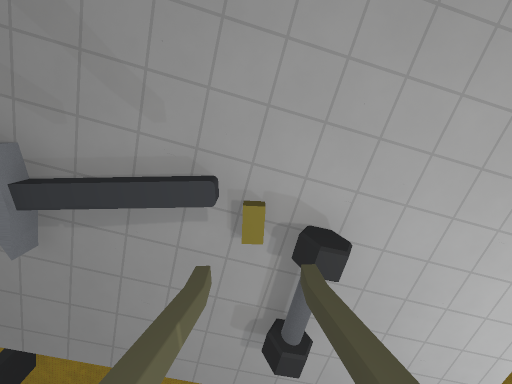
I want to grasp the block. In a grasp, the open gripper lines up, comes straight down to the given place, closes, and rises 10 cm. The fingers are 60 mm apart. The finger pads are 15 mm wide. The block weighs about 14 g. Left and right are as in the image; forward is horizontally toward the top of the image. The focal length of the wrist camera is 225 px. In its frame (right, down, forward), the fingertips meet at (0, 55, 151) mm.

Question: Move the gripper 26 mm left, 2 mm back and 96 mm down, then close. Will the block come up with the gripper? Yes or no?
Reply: No

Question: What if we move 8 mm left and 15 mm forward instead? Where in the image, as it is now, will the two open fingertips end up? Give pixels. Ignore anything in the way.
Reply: (197, 255) and (289, 254)

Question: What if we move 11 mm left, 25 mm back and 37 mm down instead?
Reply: (208, 271) and (278, 270)

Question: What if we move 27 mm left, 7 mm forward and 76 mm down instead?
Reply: (196, 218) and (257, 217)

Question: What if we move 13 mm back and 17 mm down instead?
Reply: (216, 274) and (295, 273)
